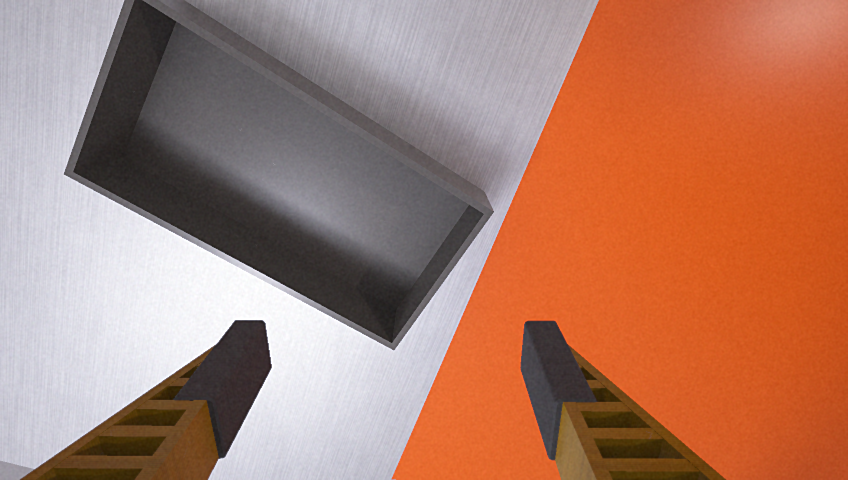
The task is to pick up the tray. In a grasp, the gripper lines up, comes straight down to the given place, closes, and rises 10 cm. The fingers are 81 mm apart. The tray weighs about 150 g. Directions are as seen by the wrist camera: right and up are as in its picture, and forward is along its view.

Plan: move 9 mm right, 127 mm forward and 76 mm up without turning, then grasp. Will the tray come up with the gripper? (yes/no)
yes
